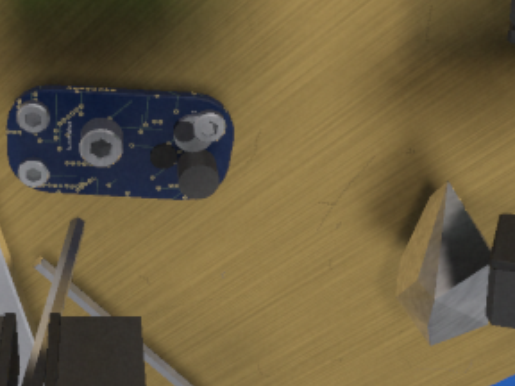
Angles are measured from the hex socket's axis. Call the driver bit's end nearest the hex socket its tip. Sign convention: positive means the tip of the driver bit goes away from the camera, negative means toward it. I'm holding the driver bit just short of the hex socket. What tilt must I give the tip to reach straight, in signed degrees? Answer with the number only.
-3
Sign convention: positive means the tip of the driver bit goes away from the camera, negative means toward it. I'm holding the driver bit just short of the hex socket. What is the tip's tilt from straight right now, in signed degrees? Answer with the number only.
3
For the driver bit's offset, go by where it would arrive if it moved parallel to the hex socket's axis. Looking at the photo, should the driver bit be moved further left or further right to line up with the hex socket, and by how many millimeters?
Further right, 3 mm
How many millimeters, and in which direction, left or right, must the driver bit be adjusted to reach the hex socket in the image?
3 mm, right
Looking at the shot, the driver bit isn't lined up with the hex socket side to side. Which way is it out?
Left
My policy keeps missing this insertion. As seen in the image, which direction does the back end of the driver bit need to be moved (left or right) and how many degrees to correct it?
Right, 6 degrees
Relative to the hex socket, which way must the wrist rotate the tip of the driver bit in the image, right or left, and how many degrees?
Left, 6 degrees
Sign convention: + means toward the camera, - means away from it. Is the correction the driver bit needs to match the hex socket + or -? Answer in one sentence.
The correction is +.
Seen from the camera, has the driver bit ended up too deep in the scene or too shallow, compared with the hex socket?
Too deep
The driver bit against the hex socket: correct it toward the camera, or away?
toward the camera
